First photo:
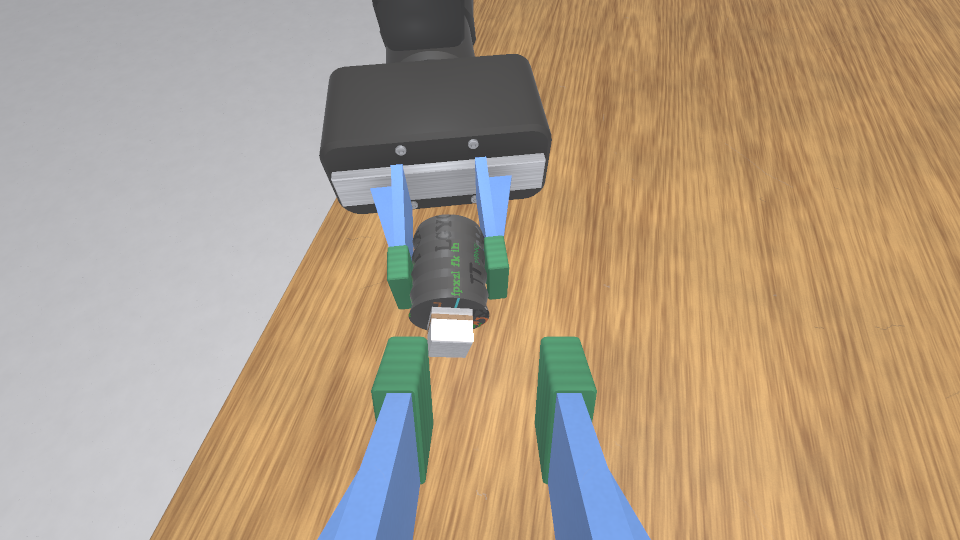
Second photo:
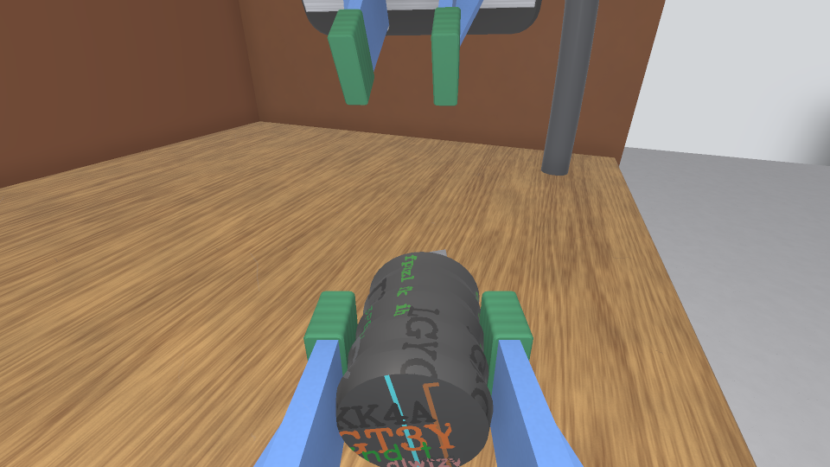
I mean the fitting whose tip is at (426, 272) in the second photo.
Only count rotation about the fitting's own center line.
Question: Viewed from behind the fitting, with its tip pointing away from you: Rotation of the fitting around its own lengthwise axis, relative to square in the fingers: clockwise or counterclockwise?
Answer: Counterclockwise
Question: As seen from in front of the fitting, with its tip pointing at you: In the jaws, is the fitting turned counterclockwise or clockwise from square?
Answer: Clockwise
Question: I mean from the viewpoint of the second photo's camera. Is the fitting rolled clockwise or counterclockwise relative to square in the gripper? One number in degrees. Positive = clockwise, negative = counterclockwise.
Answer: -13
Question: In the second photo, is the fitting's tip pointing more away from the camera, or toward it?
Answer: Away
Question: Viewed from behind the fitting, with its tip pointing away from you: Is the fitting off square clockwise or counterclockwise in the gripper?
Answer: Counterclockwise
